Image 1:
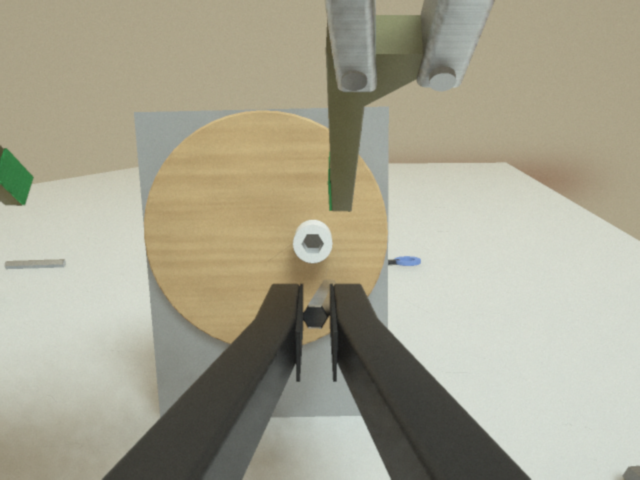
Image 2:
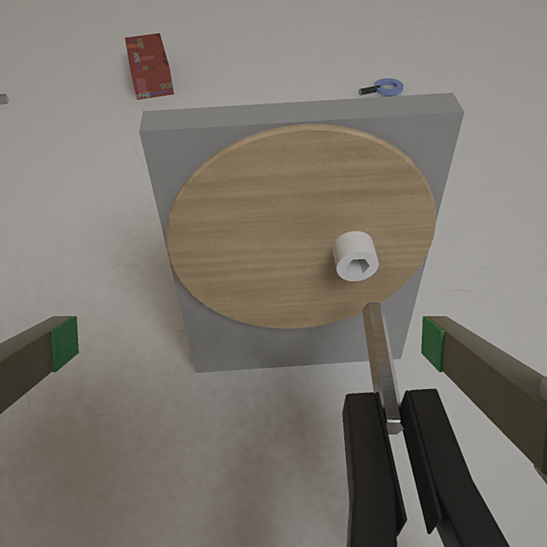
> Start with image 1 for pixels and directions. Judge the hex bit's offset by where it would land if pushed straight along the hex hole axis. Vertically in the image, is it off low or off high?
Low
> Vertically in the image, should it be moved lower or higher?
Higher
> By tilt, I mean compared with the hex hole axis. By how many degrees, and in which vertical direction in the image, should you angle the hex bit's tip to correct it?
8° up
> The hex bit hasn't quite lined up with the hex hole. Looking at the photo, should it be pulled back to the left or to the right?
It should be pulled back to the left.
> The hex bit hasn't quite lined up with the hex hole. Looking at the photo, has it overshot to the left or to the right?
It has overshot to the right.
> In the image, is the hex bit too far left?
No
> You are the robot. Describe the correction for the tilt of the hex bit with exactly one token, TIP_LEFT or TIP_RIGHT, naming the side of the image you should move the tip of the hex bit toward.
TIP_LEFT
